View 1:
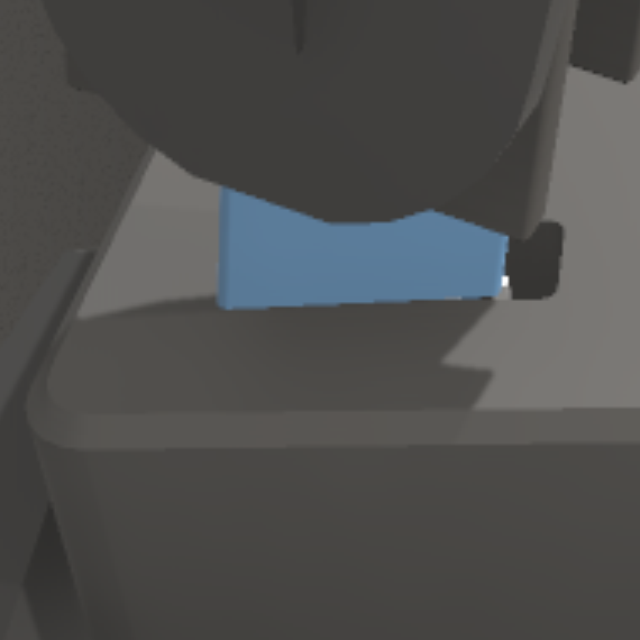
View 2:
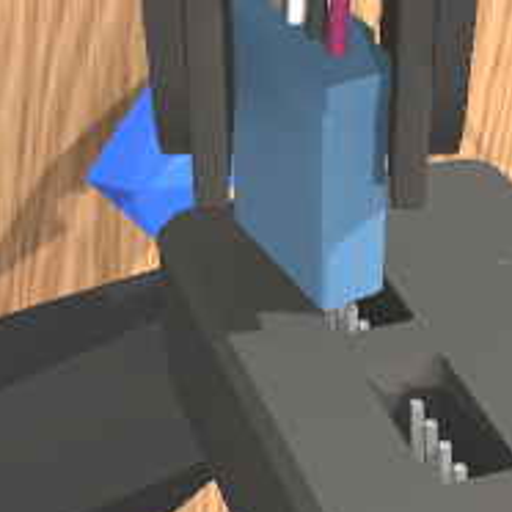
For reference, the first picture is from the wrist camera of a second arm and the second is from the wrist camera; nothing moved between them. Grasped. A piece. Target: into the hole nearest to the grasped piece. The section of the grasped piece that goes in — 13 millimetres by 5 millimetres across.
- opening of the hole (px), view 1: (424, 259)
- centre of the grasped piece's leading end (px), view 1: (361, 270)
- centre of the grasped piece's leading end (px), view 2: (306, 255)
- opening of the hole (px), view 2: (344, 280)
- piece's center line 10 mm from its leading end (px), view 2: (306, 141)
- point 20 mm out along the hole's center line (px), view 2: (333, 20)
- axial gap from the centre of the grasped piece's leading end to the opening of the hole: 0.11 cm
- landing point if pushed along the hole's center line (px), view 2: (307, 268)
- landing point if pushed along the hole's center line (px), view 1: (363, 287)

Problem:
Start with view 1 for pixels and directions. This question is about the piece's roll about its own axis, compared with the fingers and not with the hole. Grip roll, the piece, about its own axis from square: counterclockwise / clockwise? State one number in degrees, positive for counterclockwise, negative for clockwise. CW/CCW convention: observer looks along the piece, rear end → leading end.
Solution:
30

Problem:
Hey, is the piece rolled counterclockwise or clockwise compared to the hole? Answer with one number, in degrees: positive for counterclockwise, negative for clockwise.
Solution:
12

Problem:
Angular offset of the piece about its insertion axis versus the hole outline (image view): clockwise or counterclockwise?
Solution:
counterclockwise

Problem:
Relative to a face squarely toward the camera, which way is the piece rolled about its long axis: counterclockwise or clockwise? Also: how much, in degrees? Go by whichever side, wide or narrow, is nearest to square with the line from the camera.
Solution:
5° counterclockwise

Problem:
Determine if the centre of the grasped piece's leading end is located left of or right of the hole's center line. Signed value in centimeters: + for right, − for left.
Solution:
-0.30

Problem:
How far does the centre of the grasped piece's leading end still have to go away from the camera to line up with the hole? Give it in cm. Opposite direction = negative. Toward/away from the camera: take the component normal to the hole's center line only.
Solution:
0.13

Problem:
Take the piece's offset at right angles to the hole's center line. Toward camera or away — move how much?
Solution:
1.3 mm away from the camera.

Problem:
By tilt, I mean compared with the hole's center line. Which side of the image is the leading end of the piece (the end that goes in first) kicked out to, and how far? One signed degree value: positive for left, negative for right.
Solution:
9°
